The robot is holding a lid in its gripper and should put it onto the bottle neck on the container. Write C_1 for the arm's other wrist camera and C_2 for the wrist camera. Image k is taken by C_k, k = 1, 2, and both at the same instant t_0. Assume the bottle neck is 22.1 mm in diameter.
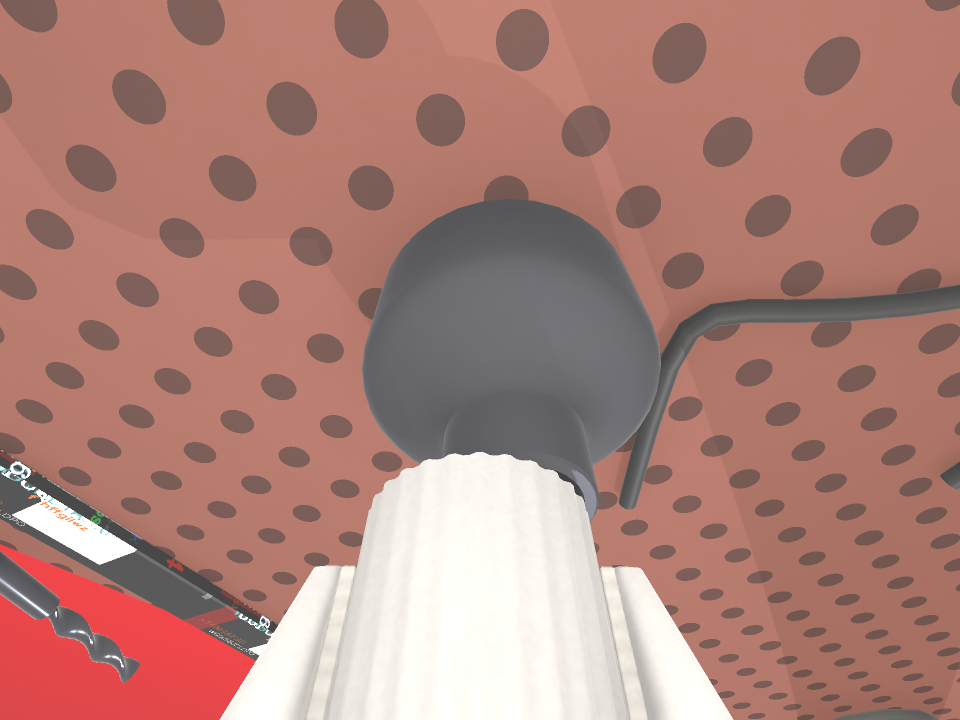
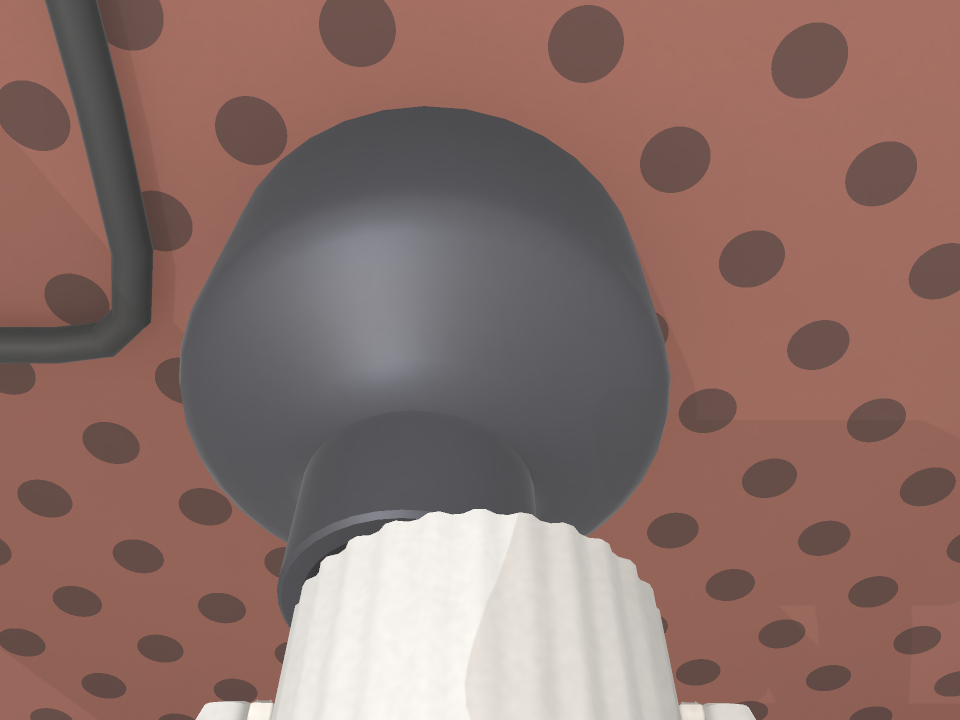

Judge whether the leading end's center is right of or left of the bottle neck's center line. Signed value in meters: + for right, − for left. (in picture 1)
-0.0056
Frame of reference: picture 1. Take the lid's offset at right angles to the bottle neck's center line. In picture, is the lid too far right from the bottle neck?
No
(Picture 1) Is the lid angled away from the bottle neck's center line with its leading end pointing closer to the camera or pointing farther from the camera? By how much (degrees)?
1 degree farther
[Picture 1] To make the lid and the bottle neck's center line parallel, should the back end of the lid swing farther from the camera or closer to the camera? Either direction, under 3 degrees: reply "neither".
neither
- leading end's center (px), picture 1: [478, 528]
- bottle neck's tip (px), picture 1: [518, 508]
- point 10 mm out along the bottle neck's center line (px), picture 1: [523, 577]
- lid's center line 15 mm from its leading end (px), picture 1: [477, 645]
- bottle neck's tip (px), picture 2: [409, 607]
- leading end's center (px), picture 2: [477, 636]
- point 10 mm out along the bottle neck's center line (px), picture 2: [400, 718]
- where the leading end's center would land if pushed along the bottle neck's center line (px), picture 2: [477, 606]
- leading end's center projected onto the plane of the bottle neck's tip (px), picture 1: [478, 509]
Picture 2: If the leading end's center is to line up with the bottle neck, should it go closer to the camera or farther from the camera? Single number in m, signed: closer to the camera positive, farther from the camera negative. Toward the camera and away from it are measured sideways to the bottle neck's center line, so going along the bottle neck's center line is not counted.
-0.0005
